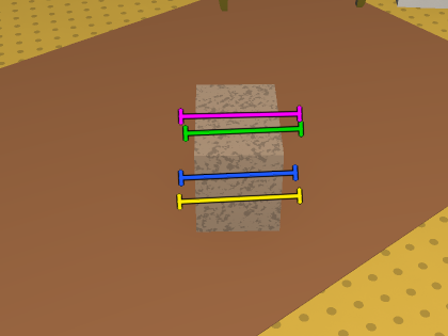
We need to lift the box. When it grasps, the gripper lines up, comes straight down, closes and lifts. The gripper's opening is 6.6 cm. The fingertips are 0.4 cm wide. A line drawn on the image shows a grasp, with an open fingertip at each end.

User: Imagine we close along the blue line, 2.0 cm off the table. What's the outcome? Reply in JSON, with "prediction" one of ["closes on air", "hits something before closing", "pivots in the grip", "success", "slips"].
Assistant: {"prediction": "success"}
